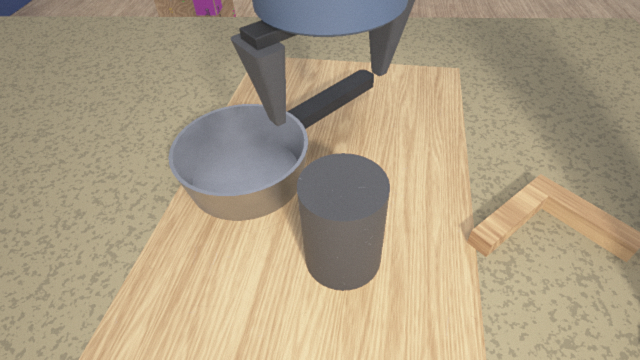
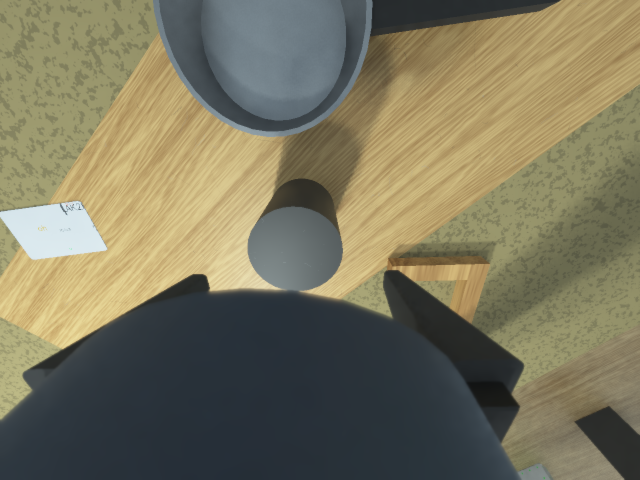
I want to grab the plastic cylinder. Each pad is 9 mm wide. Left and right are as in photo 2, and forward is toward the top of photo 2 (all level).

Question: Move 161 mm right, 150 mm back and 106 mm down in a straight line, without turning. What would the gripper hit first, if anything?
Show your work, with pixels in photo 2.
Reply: Path of the gripper's tip: [296, 280] to [459, 339]
Height above the table: 147 mm to 41 mm
Nothing is in the way.
Answer: Nothing
